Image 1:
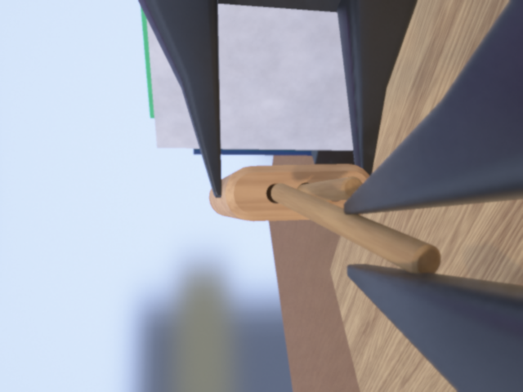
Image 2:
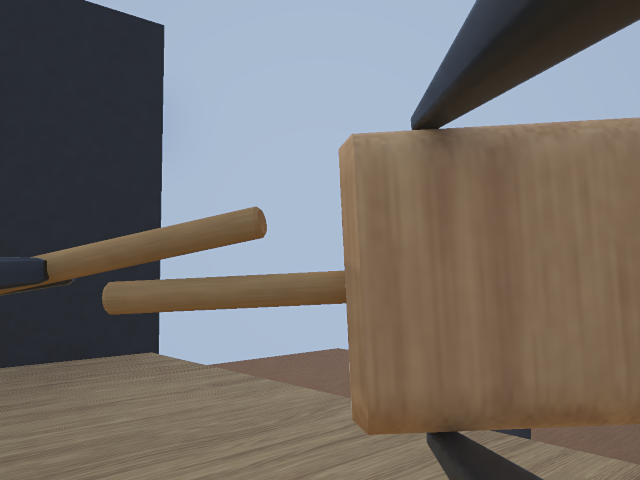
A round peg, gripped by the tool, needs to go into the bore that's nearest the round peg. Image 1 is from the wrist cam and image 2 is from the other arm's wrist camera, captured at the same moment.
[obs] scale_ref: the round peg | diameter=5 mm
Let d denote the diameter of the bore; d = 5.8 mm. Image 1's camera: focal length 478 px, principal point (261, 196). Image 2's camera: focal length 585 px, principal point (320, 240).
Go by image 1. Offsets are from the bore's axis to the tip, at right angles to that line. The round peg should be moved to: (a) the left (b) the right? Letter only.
b
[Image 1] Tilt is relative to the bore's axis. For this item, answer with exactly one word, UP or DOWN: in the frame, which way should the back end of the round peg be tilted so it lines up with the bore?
UP
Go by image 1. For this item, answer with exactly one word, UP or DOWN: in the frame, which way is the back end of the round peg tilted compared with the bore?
DOWN
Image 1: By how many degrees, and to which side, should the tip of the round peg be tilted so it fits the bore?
8° to the right
